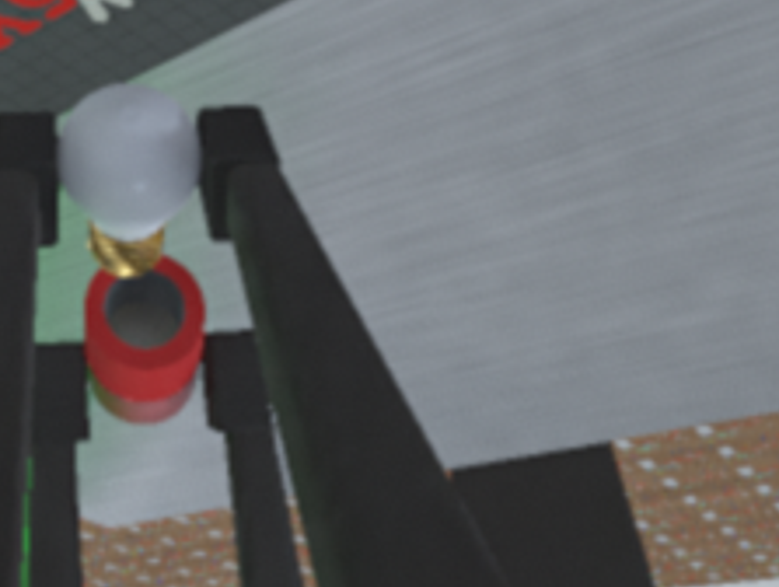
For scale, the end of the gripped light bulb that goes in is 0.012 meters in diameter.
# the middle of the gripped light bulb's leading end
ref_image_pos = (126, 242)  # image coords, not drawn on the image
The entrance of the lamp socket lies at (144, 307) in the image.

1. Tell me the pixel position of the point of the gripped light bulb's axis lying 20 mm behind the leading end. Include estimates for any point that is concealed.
(128, 175)
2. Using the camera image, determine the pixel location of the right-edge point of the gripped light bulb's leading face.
(162, 245)
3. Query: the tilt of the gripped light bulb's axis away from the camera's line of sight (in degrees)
28
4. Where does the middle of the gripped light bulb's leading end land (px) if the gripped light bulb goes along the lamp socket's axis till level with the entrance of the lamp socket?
(125, 271)
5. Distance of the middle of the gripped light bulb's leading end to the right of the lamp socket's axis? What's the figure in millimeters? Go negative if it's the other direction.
-3.3
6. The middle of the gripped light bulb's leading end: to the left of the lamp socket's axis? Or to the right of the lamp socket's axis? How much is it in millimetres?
3.3 mm left
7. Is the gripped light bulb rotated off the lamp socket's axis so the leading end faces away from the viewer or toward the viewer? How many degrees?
0 deg
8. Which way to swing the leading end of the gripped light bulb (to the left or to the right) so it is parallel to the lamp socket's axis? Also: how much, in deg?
0 deg
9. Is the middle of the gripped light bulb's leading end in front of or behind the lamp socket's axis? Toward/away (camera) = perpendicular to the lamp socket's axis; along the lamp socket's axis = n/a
Behind
